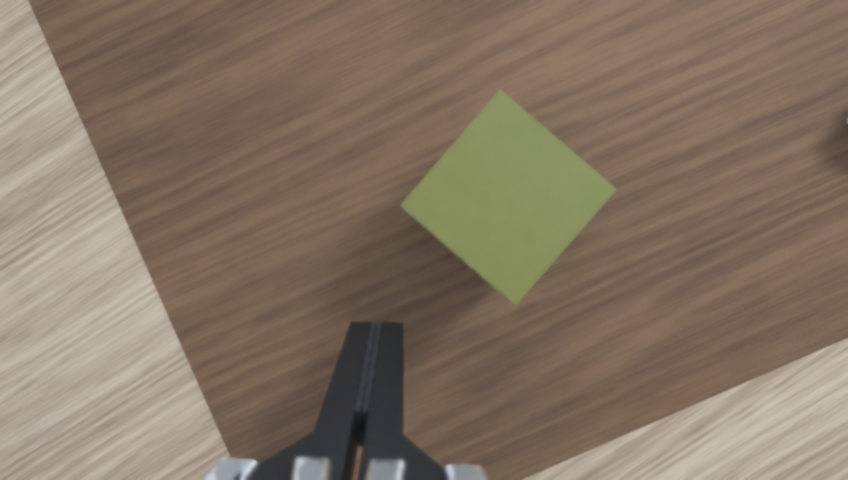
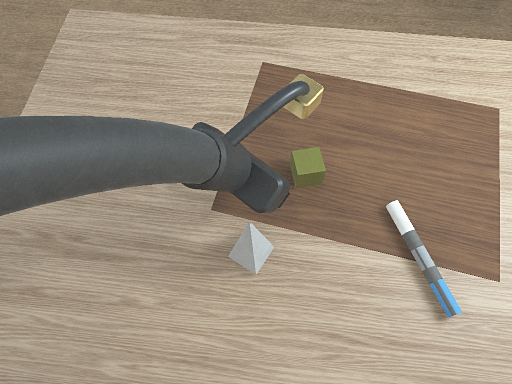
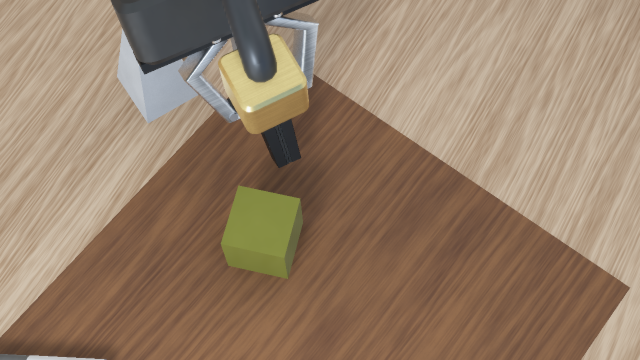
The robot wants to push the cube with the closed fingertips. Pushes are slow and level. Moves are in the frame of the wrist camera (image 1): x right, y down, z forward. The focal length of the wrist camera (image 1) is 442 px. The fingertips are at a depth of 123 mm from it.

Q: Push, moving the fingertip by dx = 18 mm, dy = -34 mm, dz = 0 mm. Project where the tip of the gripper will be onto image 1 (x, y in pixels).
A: (443, 217)

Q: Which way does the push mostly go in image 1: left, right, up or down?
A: up

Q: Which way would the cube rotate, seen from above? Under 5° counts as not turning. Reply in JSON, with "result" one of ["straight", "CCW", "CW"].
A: {"result": "CW"}
